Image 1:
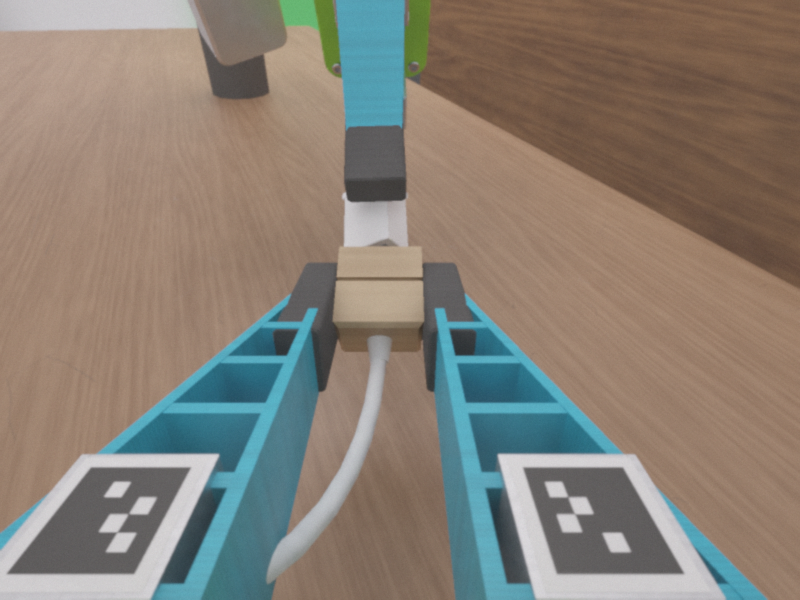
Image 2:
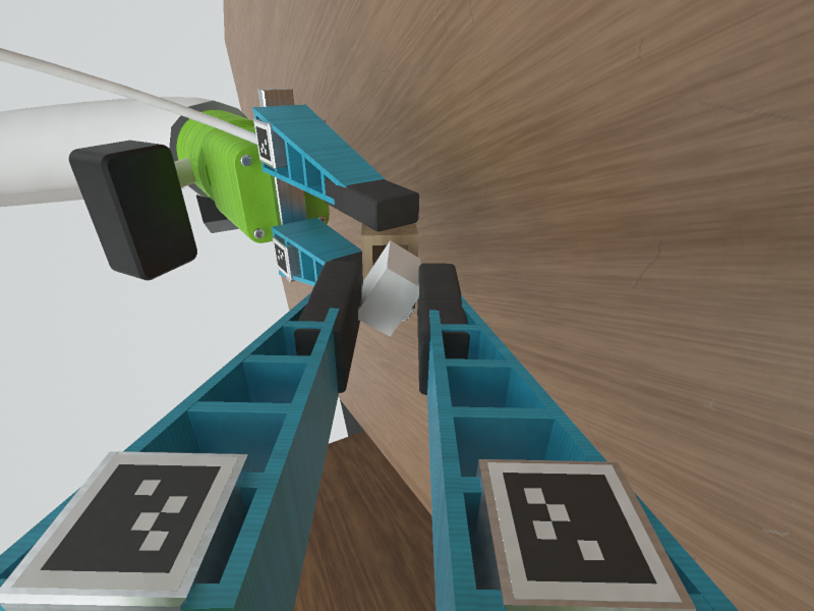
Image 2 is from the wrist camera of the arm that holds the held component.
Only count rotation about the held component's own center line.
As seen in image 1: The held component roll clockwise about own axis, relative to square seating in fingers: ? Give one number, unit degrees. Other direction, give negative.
-32
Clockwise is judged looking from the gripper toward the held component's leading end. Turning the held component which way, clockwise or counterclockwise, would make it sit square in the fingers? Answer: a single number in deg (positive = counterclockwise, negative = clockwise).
32
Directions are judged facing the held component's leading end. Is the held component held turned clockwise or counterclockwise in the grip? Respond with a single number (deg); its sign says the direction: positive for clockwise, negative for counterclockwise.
-32
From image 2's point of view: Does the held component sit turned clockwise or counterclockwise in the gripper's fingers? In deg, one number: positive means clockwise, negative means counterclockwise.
32
